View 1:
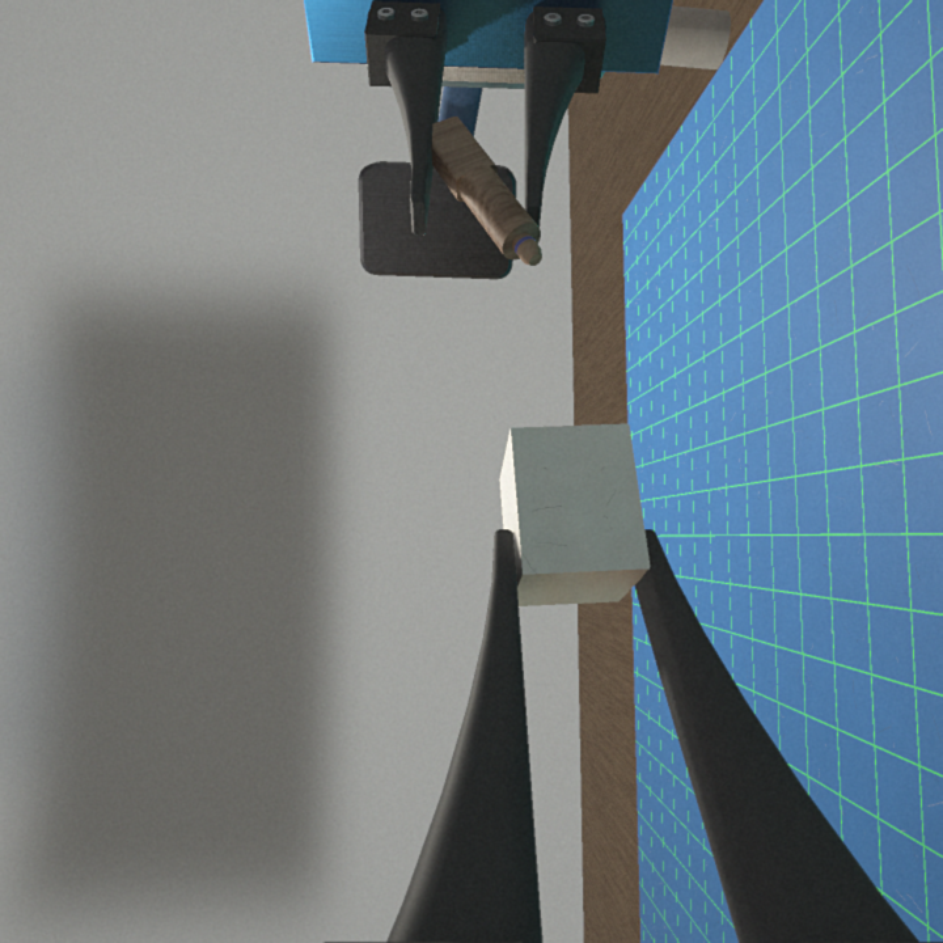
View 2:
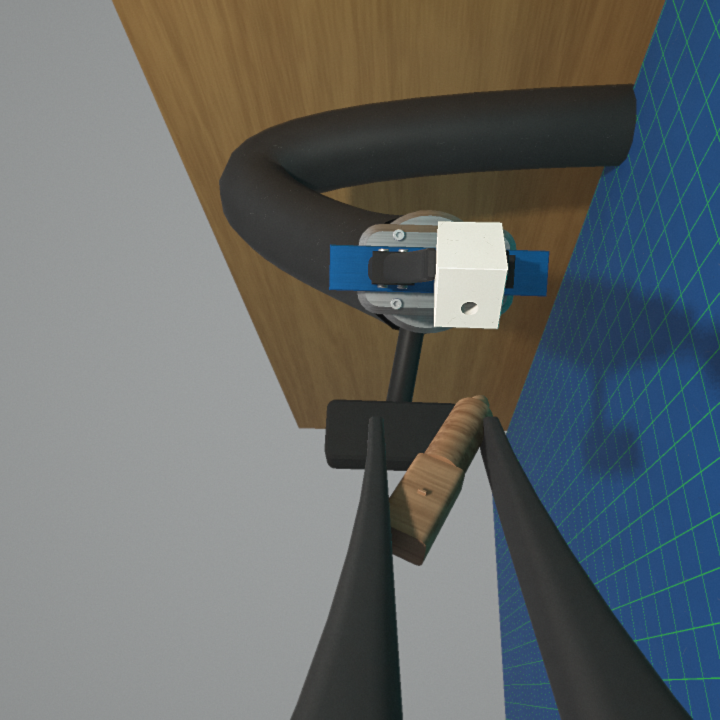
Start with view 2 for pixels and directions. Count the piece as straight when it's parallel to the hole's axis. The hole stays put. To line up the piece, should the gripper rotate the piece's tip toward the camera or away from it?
Rotate the tip 14.9° toward the camera.
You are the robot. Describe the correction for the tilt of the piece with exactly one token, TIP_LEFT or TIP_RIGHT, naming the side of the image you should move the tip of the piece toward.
TIP_LEFT
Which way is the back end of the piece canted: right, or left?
It's canted left.
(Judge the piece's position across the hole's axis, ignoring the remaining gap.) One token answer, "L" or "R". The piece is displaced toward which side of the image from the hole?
R
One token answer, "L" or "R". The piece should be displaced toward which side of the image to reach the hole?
L
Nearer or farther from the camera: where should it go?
farther
